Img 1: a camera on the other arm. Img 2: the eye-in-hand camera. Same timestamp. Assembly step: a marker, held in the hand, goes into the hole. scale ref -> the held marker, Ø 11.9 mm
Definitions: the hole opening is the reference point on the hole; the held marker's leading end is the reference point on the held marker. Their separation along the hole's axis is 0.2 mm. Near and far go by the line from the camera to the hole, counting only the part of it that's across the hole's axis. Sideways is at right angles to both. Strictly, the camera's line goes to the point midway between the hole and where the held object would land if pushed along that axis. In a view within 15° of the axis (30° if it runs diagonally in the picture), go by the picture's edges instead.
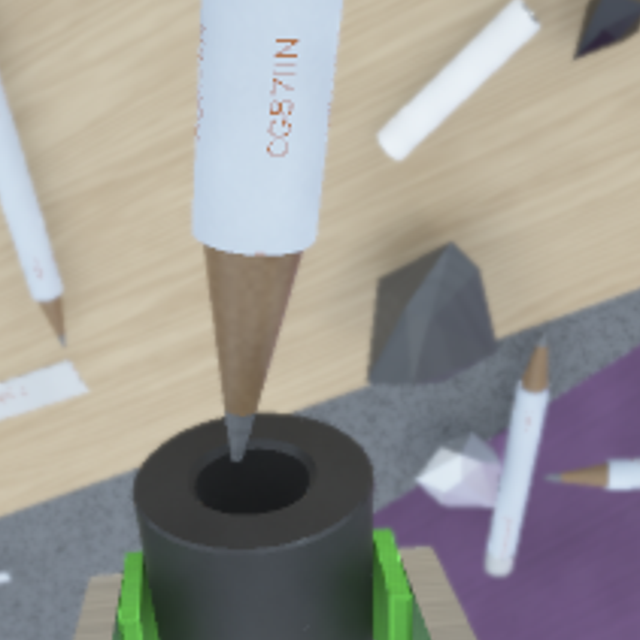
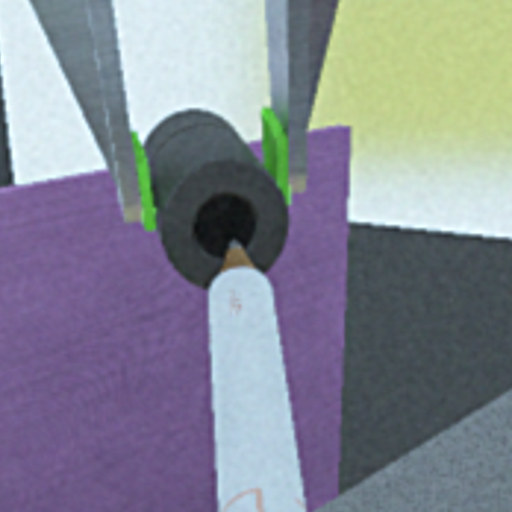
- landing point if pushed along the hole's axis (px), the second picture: (234, 242)
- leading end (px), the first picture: (236, 458)
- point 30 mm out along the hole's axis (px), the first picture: (228, 202)
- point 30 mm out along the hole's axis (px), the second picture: (255, 281)
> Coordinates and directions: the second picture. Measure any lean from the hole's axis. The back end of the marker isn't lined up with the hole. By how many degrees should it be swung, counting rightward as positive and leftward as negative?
+9°
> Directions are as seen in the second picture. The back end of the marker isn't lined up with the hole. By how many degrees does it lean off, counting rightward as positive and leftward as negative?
-9°
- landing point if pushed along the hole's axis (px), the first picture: (236, 460)
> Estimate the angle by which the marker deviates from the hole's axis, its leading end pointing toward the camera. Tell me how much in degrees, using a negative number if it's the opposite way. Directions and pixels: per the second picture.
0
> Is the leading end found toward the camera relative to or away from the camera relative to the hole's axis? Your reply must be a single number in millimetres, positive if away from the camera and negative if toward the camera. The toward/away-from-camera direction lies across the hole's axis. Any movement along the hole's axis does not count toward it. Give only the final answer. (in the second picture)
3.5
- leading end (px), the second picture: (234, 243)
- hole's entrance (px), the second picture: (225, 228)
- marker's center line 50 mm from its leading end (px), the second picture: (247, 365)
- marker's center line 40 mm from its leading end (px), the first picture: (267, 62)
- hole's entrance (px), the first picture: (251, 475)
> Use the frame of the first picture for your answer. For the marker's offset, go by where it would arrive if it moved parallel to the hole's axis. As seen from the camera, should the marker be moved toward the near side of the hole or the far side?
near
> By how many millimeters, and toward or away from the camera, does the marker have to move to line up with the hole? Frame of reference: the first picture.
3.2 mm toward the camera.
